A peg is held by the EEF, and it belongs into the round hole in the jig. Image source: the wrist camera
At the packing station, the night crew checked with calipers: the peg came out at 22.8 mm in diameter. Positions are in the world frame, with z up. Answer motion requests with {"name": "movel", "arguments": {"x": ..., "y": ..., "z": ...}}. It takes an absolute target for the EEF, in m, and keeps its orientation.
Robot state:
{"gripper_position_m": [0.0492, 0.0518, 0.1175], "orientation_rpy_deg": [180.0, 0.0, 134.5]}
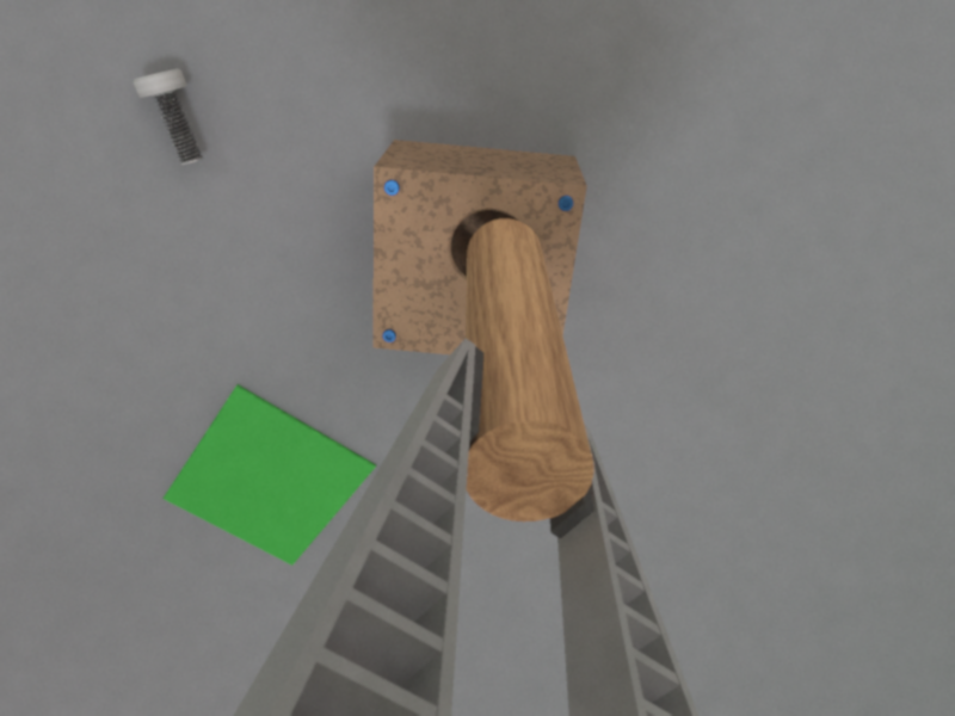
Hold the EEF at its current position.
{"name": "movel", "arguments": {"x": 0.0492, "y": 0.0518, "z": 0.1175}}
